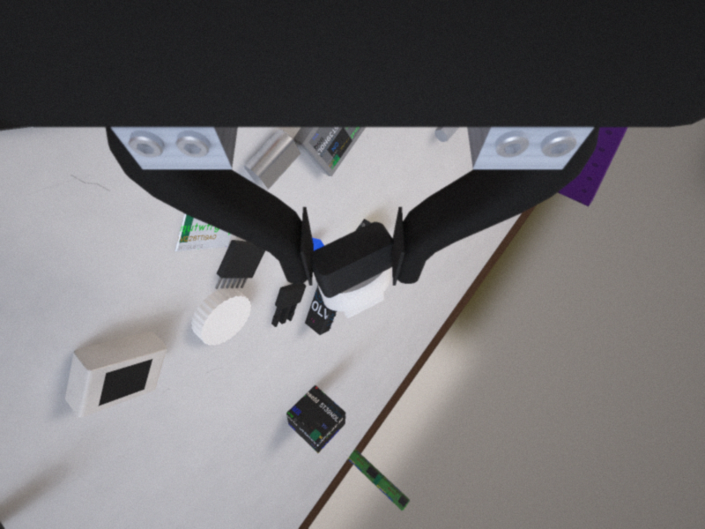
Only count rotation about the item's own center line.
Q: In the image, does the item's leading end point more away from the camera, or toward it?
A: away
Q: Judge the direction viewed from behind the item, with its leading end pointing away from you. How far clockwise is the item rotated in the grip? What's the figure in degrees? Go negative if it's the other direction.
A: -27.2
